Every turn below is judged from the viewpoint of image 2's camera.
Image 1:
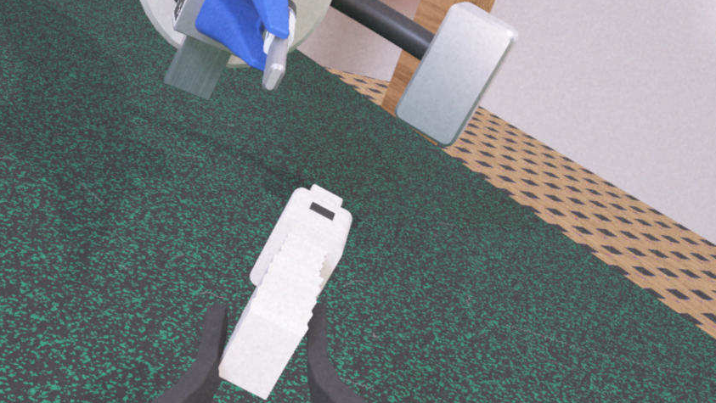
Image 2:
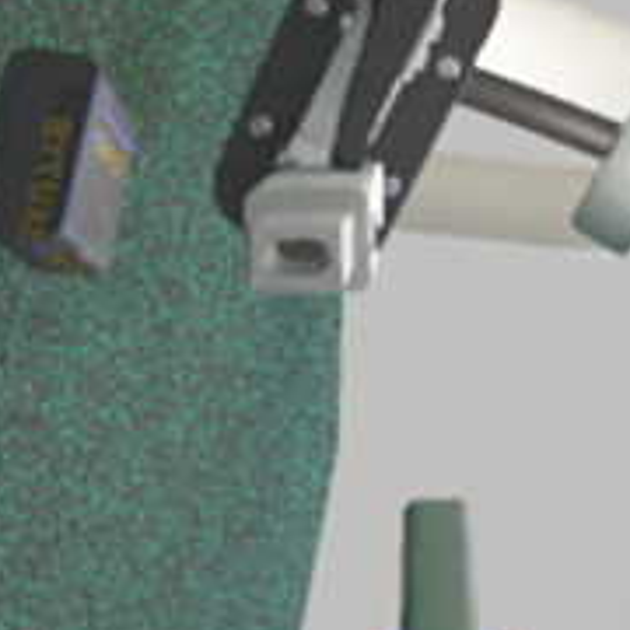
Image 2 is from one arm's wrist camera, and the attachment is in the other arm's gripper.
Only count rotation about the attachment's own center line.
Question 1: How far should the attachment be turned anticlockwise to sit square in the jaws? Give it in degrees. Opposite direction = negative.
-27

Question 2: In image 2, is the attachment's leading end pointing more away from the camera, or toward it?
toward
